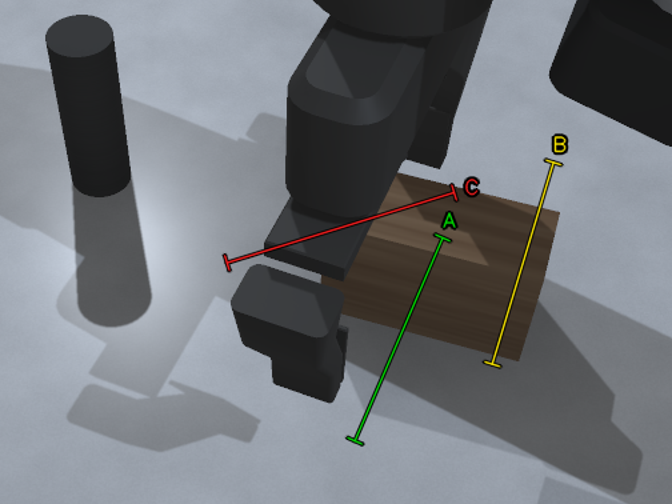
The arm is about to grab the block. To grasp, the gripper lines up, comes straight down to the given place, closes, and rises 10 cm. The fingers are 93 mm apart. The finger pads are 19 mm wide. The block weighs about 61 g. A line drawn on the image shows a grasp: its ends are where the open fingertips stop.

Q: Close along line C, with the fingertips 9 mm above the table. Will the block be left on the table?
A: Yes
